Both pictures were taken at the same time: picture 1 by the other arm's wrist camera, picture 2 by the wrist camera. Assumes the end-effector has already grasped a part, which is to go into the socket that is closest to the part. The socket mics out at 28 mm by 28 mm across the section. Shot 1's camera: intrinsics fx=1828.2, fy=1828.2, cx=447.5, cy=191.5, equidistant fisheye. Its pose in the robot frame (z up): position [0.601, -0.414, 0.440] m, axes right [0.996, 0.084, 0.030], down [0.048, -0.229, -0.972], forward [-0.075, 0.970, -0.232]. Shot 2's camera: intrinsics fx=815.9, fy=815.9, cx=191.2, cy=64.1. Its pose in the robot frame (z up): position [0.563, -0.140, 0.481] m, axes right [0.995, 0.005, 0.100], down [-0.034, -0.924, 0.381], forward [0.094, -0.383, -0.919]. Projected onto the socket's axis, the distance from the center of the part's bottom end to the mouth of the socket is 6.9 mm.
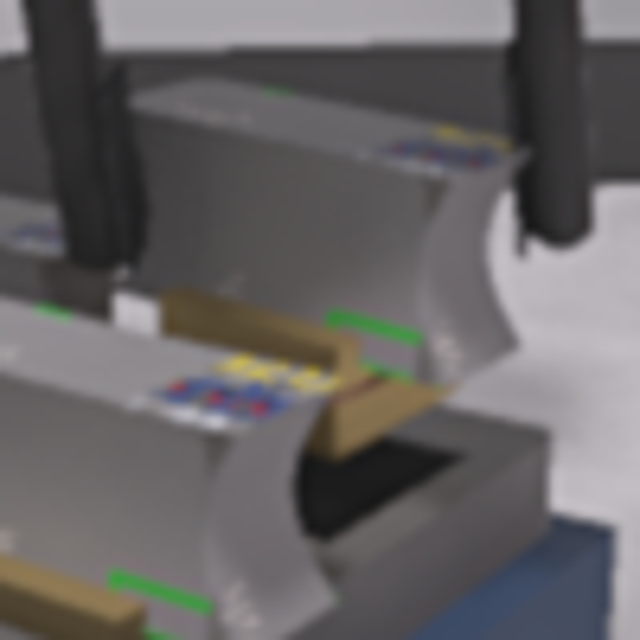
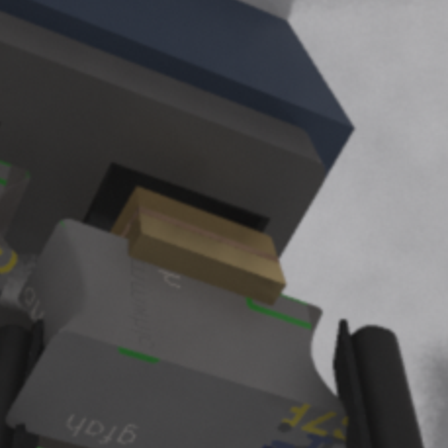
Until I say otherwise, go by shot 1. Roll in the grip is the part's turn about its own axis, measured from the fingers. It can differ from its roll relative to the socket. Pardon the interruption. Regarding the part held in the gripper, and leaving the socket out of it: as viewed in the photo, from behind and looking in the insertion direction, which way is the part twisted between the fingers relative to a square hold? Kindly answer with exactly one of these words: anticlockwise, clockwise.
clockwise
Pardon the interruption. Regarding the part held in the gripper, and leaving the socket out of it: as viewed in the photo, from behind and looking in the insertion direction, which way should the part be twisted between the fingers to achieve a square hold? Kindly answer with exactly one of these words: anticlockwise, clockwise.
anticlockwise
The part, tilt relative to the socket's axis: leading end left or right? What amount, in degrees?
left, 1 degree
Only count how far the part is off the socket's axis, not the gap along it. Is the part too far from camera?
Yes
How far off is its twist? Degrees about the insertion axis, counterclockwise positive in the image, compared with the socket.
-3
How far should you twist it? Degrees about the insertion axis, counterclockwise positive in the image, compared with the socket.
+3
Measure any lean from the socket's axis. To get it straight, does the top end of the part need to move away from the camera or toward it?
Away
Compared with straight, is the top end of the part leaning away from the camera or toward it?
Toward
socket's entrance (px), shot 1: [289, 467]
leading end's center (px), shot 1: [310, 399]
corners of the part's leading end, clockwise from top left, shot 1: [164, 403], [290, 346], [452, 393], [333, 460]
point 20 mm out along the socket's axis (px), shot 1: [290, 296]
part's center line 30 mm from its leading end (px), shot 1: [317, 141]
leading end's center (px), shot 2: [169, 264]
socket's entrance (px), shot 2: [156, 259]
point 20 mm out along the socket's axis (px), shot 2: [164, 339]
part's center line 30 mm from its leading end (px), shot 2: [191, 411]
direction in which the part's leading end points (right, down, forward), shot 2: [-0.12, -0.43, 0.90]
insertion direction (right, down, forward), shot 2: [-0.10, -0.38, 0.92]
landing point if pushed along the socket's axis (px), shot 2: [166, 240]
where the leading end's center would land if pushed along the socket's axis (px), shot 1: [310, 455]
